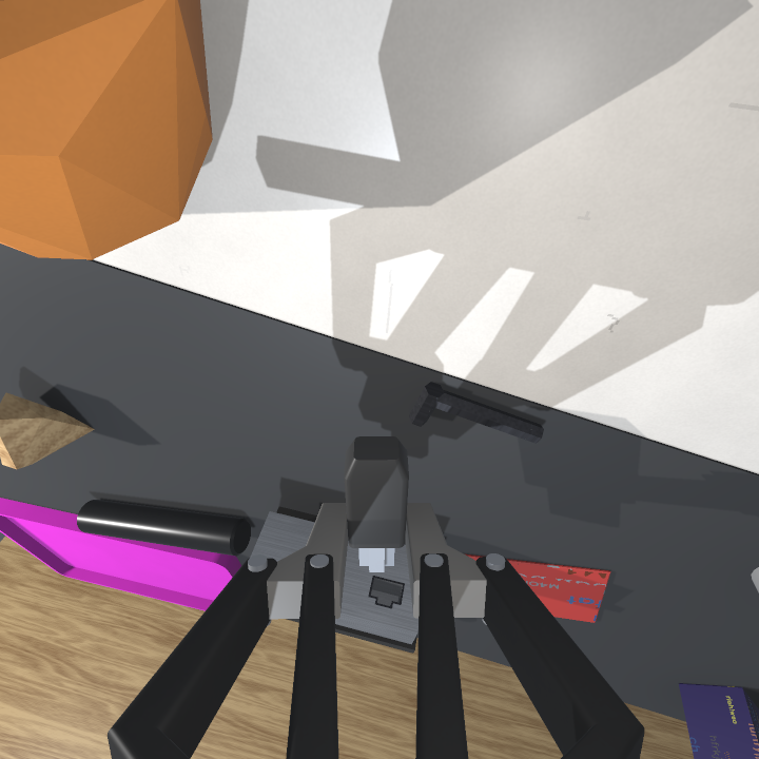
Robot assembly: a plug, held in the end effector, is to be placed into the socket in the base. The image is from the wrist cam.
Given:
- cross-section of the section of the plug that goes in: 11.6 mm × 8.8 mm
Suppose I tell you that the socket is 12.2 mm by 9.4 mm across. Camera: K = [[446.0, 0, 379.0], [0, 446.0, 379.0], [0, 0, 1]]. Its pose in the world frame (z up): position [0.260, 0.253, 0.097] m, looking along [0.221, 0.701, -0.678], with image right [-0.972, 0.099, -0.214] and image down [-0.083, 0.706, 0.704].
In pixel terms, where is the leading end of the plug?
[376, 557]
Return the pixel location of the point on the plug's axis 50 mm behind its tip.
[376, 455]
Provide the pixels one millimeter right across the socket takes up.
2.4
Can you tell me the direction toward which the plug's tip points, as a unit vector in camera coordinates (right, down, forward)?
[0.00, 0.80, 0.60]
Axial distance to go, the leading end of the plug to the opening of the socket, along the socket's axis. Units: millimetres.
41.4 mm
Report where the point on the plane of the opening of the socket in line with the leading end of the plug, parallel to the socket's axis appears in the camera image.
[369, 596]
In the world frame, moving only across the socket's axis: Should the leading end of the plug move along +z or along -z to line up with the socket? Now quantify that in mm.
-z, 4.2 mm
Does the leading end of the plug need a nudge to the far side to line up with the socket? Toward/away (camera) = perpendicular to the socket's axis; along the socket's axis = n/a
Yes
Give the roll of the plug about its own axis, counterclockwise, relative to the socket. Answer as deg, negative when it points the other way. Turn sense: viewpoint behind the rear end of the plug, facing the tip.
12
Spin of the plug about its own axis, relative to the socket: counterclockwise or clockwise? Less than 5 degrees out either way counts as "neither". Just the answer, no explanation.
Counterclockwise
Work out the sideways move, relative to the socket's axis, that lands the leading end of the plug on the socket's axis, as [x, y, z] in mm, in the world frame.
[-6.3, 1.1, -4.2]
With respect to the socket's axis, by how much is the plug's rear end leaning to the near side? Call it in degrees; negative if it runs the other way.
-9
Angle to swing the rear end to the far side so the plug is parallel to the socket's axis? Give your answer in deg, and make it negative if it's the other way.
-9
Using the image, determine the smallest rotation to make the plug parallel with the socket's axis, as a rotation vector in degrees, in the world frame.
[-9, 2, -6]
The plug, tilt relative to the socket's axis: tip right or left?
Right
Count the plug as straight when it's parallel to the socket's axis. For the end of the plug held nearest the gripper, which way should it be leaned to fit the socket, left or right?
right
